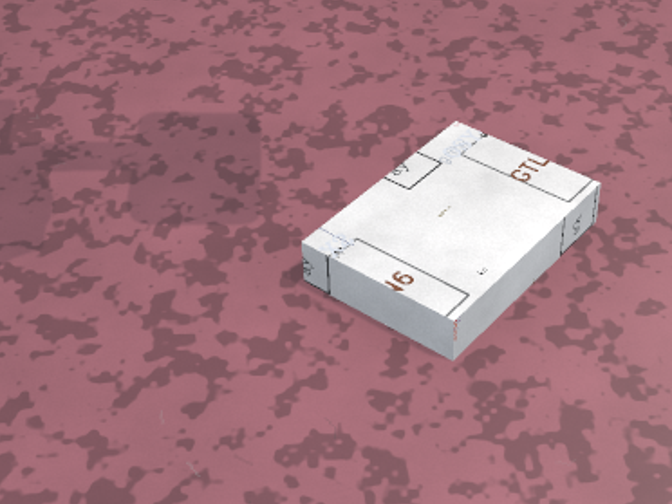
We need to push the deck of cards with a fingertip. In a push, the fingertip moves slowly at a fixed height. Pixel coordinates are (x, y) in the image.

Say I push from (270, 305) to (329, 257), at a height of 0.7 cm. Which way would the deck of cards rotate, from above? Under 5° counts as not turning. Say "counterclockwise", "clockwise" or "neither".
clockwise
